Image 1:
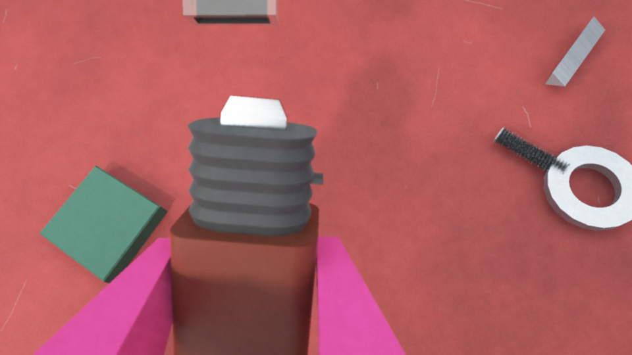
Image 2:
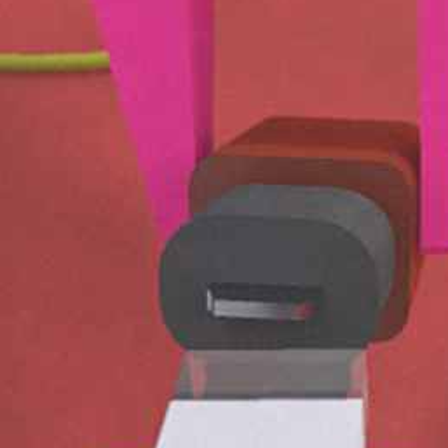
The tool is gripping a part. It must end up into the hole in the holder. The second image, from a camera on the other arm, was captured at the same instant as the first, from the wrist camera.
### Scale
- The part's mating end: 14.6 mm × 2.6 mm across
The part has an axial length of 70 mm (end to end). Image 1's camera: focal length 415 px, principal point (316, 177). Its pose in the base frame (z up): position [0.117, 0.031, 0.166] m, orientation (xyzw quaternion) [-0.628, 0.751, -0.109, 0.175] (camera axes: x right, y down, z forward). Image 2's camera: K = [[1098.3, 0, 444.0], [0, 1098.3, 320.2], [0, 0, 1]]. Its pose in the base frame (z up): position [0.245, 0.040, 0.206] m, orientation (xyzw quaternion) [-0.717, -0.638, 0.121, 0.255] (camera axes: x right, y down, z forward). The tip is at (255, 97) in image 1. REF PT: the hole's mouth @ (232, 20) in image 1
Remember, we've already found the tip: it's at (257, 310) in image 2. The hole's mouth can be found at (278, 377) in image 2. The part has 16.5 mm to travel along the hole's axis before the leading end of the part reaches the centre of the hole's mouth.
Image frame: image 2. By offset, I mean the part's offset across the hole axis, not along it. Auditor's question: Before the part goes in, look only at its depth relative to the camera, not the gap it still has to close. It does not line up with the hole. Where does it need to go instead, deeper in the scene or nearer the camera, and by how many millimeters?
Nearer the camera, 2.5 mm
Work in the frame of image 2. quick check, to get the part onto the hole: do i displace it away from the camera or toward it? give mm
toward the camera, 2.5 mm
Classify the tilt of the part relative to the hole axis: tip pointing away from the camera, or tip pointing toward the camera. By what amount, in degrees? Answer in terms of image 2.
toward, 13°
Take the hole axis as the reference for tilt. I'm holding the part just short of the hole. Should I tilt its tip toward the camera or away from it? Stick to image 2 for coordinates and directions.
Away from the camera.
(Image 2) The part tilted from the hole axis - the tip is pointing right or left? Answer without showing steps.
left
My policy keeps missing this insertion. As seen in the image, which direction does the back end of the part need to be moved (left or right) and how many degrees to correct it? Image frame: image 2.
Left, 8 degrees
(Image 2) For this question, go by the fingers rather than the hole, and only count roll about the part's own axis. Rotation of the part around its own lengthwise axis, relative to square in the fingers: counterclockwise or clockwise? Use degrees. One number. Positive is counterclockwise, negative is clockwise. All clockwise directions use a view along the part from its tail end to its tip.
+2
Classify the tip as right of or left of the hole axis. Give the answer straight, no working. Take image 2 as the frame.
left
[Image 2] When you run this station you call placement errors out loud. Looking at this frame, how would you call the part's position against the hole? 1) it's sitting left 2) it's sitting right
1
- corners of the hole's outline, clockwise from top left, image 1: (196, 18), (266, 18), (267, 22), (200, 22)
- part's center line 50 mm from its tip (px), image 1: (248, 291)
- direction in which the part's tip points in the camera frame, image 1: [0.08, -0.95, -0.30]
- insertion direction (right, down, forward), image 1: [-0.01, -1.00, -0.06]
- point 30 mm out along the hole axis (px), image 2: (302, 247)
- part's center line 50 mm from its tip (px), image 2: (322, 219)
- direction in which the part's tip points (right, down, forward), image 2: [-0.06, 0.31, -0.95]
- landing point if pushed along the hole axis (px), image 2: (239, 388)
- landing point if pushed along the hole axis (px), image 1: (254, 22)
